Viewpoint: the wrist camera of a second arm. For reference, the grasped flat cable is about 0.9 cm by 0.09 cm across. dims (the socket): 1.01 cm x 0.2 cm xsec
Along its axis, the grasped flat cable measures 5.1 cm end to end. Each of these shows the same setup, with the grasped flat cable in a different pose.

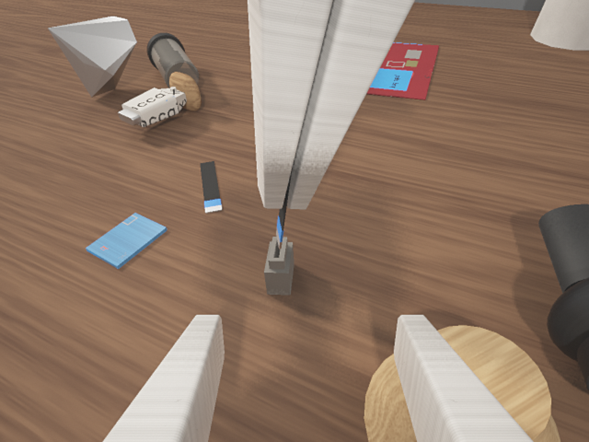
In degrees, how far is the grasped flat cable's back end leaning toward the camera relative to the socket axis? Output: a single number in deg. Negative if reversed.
+1.7
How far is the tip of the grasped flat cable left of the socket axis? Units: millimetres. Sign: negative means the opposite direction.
-0.5
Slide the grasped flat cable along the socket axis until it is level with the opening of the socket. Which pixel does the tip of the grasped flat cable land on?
(279, 251)

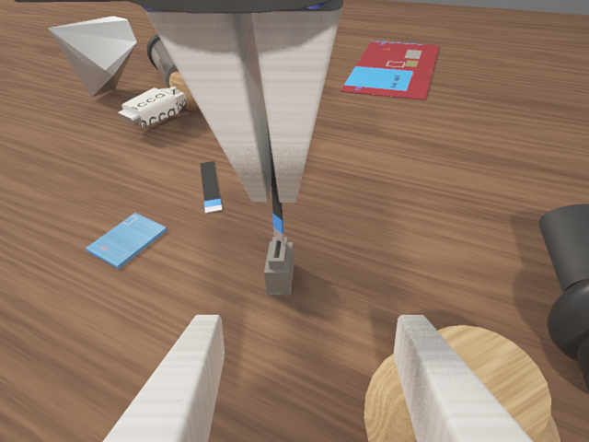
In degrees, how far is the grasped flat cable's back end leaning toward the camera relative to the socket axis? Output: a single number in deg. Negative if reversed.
-19.0
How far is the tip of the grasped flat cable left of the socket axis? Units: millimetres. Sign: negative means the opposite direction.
-0.8
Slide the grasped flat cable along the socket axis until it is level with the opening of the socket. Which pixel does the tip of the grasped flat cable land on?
(279, 245)

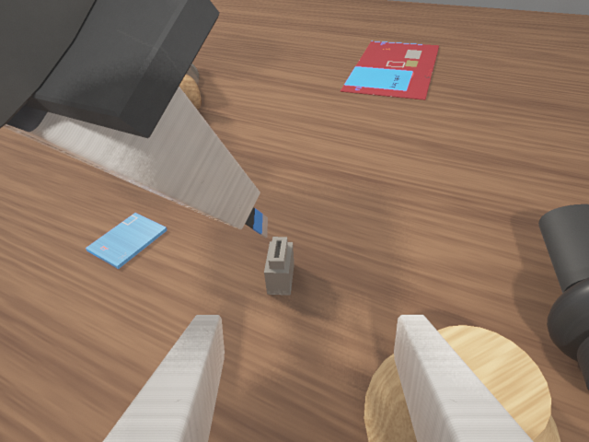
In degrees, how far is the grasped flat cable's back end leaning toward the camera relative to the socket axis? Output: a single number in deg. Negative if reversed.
+20.5
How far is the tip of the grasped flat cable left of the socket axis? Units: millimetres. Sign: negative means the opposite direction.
+3.8
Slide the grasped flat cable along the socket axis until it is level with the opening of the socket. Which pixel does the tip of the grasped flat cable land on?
(268, 243)

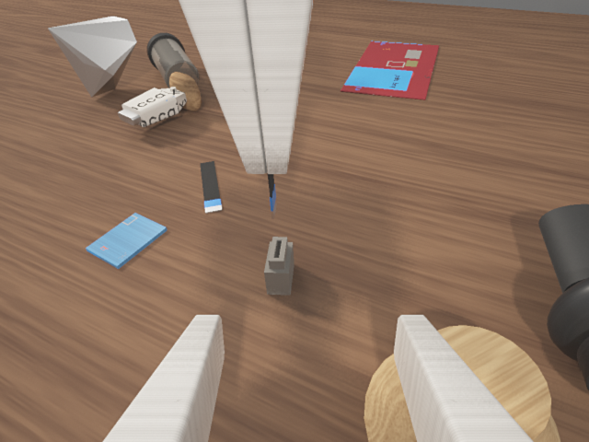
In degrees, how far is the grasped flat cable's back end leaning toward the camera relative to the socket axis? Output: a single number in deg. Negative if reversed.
0.0
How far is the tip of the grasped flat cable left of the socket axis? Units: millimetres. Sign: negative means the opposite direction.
0.0
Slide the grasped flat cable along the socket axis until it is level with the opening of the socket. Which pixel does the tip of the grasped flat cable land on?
(278, 248)

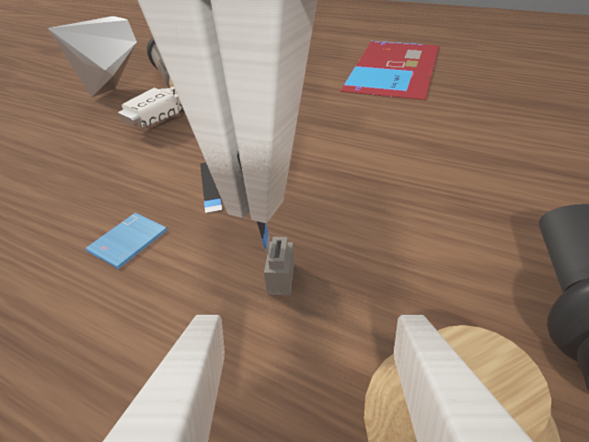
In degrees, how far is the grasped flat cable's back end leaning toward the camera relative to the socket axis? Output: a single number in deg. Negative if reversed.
+4.8
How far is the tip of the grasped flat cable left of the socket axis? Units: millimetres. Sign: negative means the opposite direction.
+4.0
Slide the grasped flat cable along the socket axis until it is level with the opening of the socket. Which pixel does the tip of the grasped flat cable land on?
(268, 248)

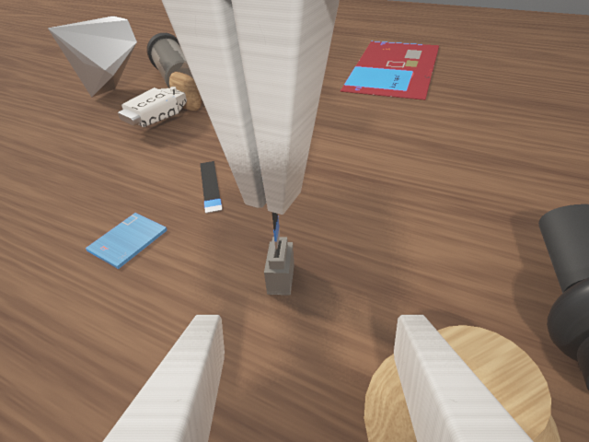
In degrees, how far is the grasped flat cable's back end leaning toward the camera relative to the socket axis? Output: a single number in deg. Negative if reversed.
+0.3
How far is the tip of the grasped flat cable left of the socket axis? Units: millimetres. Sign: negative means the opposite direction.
-0.1
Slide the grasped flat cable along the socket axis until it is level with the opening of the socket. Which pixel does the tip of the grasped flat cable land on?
(278, 248)
